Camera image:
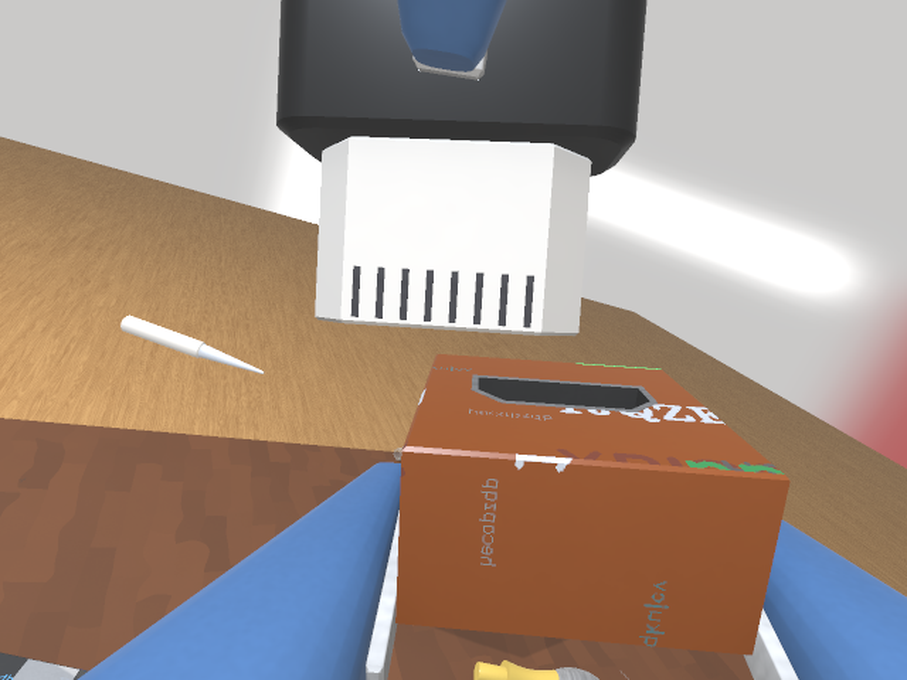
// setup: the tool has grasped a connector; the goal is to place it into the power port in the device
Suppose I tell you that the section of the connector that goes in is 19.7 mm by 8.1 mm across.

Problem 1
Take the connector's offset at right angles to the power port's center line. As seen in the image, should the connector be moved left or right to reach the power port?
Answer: Right

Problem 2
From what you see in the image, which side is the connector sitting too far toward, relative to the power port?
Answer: The left

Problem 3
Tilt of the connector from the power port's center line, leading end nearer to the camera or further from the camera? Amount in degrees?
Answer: 9 deg nearer

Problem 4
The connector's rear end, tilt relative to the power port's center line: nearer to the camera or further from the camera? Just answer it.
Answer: further

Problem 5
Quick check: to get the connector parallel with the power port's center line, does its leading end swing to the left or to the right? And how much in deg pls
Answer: 1 deg left

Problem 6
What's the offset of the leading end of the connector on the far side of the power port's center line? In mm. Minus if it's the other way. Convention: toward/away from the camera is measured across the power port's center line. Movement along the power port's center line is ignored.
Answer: -22.1

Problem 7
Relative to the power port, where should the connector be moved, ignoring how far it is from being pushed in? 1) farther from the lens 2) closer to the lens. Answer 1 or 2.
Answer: 1

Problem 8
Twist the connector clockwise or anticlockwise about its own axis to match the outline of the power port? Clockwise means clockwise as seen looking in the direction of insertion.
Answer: anticlockwise

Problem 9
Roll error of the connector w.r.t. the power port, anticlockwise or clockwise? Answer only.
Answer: clockwise

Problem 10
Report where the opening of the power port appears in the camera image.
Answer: (562, 393)

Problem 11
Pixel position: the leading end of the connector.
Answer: (445, 327)

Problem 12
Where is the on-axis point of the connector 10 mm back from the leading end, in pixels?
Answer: (452, 194)

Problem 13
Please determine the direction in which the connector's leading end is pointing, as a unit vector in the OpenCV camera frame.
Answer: [-0.06, 1.00, 0.06]

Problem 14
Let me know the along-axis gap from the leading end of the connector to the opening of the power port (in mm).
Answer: 11.4

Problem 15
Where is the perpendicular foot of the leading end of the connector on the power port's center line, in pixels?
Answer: (572, 297)
